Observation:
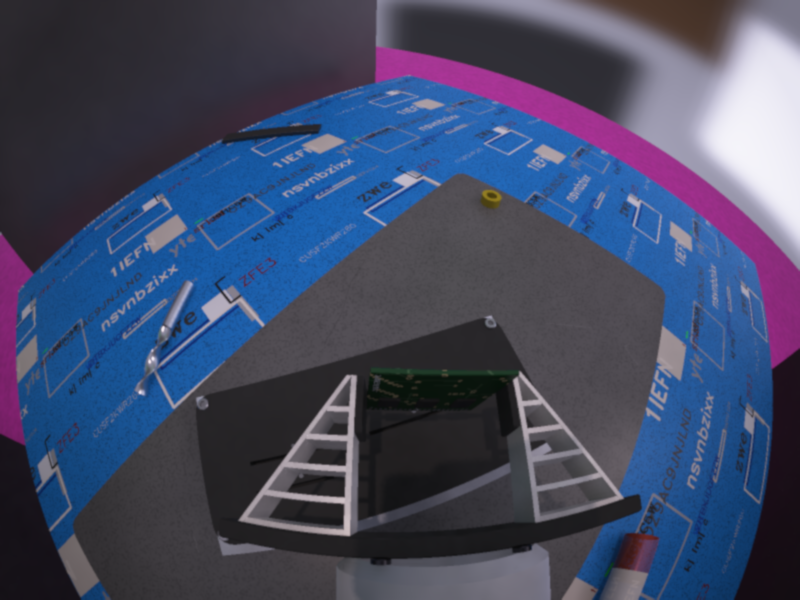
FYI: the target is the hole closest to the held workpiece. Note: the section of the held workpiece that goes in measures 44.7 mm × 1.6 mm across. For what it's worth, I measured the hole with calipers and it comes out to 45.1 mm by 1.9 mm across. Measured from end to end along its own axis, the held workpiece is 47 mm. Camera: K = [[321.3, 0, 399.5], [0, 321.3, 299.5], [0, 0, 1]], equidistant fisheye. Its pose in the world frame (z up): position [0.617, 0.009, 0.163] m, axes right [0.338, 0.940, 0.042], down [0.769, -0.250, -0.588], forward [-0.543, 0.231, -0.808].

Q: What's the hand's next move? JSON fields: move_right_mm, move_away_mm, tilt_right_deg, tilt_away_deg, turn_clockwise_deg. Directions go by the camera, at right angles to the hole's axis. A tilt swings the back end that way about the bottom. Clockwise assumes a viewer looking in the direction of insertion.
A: {"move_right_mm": 0.1, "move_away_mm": -0.1, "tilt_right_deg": -6, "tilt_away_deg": 2, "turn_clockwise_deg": -19}

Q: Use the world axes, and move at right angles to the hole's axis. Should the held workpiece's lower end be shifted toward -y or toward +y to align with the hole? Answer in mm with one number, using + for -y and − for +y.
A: 0.0

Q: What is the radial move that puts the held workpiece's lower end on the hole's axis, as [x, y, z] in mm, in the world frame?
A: [0.2, 0.0, 0.0]

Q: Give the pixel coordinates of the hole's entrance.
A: [416, 418]

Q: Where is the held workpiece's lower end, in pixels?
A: [419, 409]

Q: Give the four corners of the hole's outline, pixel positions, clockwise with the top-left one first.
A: [368, 431], [460, 400], [461, 404], [370, 435]

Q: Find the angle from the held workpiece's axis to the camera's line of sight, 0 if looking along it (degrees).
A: 16.7 deg

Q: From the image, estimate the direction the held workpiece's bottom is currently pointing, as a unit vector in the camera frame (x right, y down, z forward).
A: [-0.13, 0.53, 0.84]

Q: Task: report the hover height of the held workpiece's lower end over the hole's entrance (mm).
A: 14.4 mm

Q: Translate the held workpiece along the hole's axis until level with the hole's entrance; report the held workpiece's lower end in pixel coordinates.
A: [416, 418]

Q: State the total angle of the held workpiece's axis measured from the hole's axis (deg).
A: 6.2 deg
